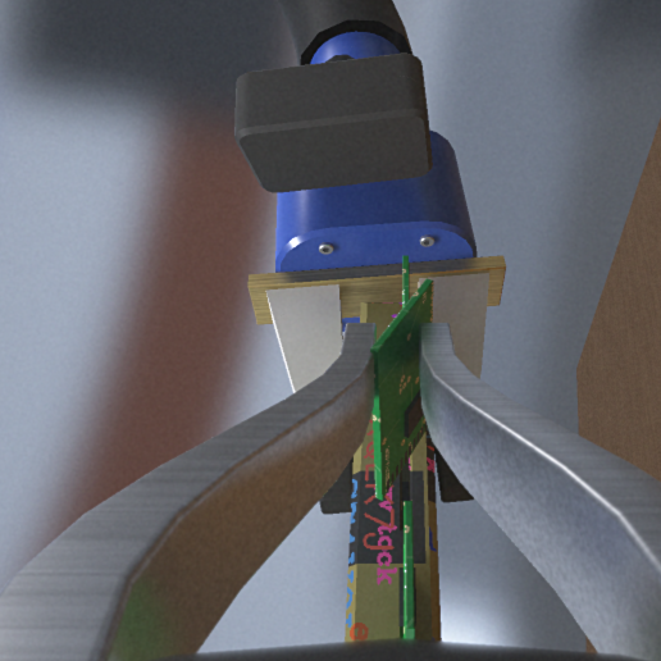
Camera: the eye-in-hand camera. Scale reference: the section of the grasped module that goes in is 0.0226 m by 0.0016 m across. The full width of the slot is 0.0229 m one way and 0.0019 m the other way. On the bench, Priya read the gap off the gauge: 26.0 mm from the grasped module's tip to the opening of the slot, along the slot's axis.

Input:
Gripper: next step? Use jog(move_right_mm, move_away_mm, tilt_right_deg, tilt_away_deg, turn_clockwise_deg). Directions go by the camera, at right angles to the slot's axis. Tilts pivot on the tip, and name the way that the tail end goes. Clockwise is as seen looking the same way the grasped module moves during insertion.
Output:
jog(0.6, 7.0, 1, -10, -28)

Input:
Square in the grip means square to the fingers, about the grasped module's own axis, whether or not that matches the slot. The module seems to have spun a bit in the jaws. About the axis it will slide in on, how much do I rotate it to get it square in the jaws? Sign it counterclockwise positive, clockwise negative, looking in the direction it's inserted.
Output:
28°

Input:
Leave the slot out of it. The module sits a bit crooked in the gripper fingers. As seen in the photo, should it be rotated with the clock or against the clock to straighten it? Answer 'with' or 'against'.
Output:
against
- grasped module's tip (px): (404, 459)
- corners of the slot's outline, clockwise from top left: (402, 441), (409, 441), (410, 528), (402, 528)
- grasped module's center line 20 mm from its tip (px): (403, 398)
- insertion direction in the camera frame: [0.00, 0.72, 0.69]
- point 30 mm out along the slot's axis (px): (407, 422)
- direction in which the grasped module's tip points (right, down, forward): [0.01, 0.83, 0.55]
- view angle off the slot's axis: 25°
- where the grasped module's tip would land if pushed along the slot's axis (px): (403, 509)
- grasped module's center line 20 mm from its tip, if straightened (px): (404, 413)
